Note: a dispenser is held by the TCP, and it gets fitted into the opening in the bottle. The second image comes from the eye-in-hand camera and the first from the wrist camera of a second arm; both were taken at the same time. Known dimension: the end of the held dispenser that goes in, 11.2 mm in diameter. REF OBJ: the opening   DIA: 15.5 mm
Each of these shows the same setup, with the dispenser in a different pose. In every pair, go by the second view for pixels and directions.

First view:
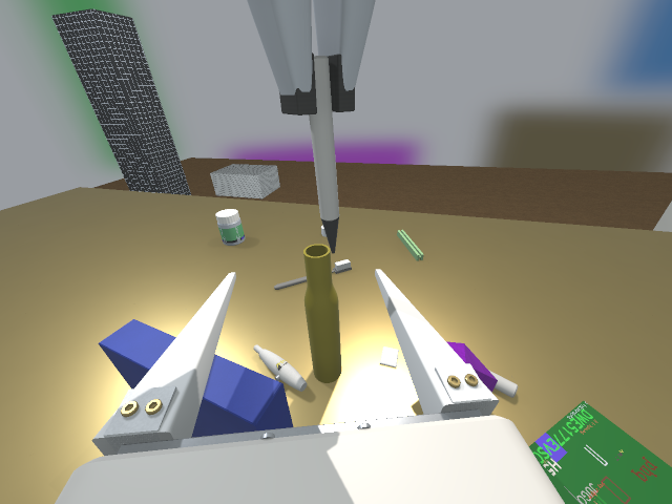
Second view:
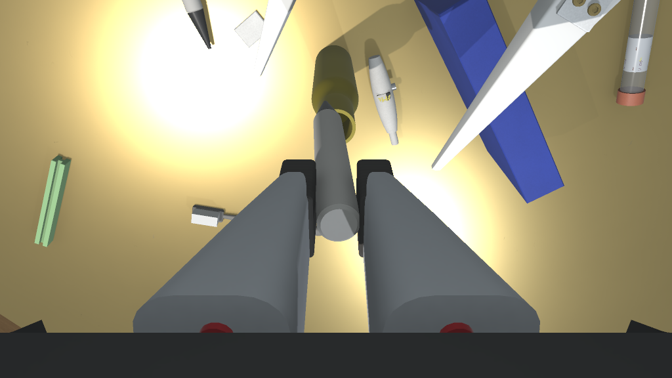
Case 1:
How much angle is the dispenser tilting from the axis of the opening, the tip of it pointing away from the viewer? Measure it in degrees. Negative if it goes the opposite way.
0.1
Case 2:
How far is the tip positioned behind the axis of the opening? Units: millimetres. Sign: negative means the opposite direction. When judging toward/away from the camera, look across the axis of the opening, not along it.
-13.3

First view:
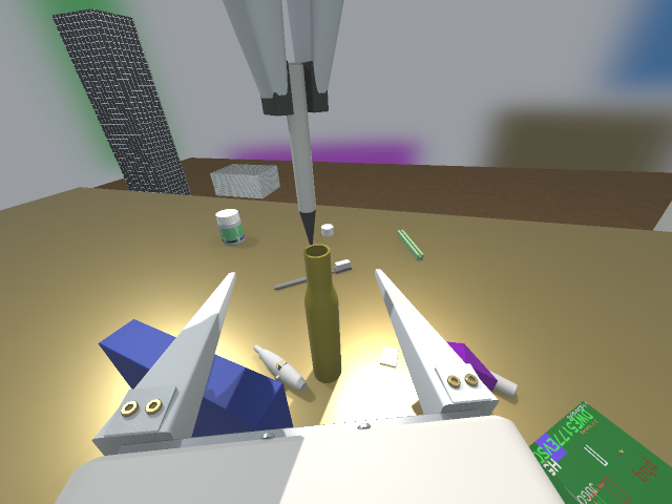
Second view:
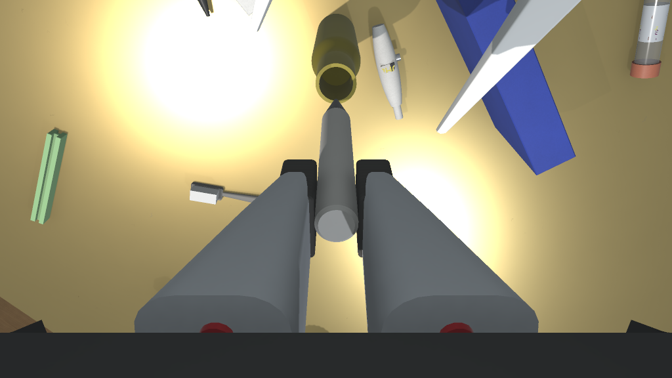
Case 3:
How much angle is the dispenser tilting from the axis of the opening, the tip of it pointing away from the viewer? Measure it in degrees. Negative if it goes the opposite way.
-0.5
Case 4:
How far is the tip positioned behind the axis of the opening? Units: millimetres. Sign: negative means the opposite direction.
7.5

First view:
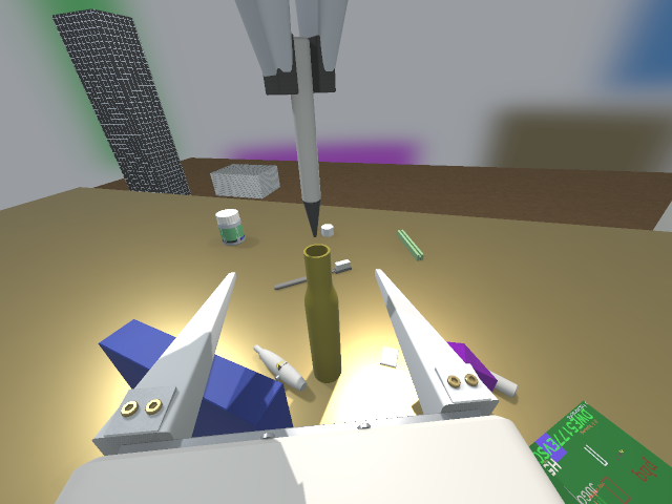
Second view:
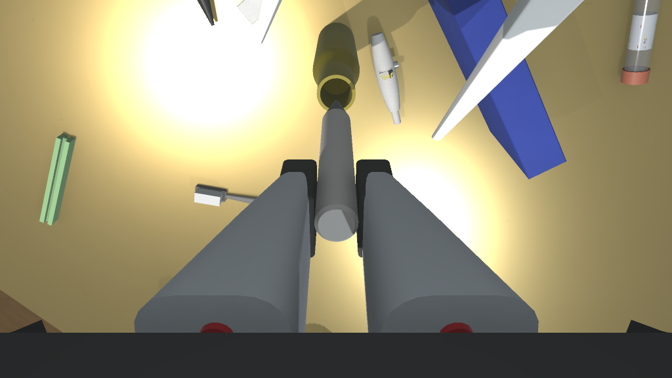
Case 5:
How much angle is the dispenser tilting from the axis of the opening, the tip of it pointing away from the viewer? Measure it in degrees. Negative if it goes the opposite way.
0.0
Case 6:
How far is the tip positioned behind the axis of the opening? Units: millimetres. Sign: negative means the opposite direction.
0.6

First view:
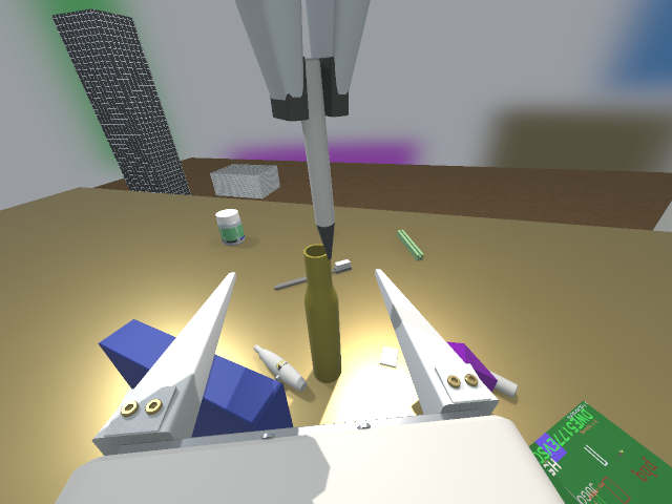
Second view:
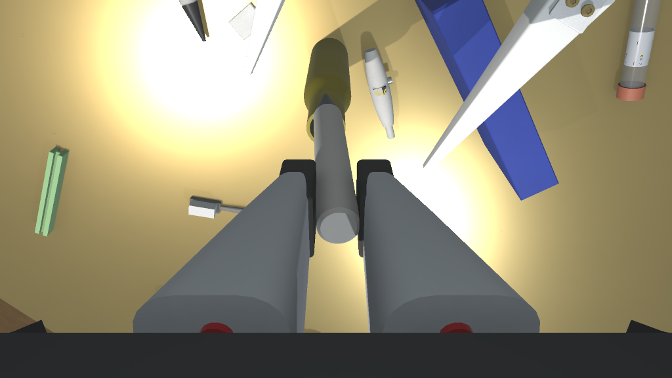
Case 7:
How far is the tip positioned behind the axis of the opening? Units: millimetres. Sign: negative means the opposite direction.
-16.5

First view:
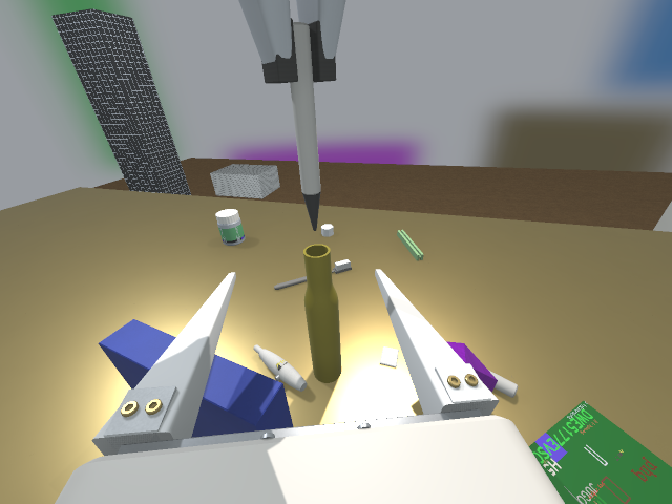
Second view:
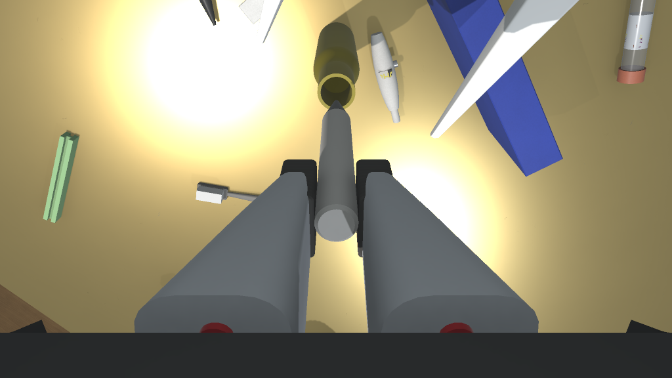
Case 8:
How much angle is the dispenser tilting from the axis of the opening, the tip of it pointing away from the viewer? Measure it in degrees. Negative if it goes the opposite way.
0.0
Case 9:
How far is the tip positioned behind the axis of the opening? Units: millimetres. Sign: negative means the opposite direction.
0.0

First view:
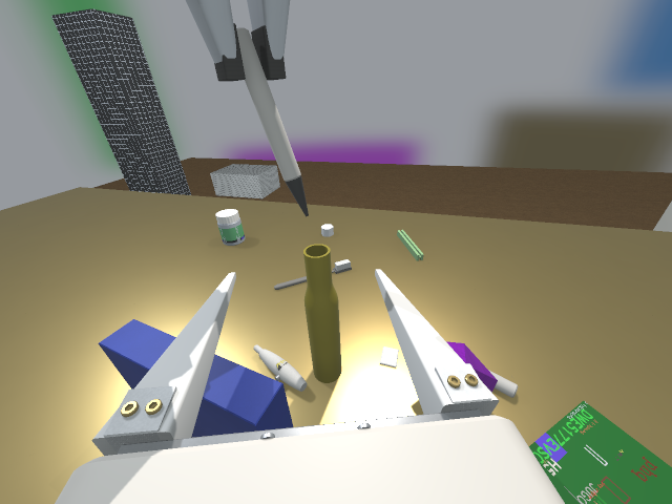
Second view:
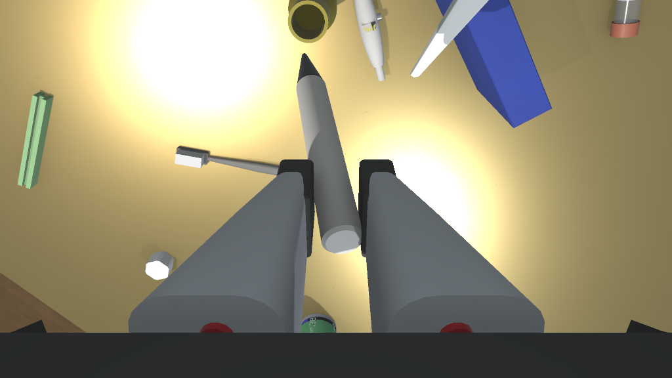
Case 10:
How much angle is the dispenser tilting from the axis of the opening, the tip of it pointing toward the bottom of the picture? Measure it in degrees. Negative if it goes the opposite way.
-15.3
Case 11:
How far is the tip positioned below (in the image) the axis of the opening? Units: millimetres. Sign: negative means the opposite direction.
10.4
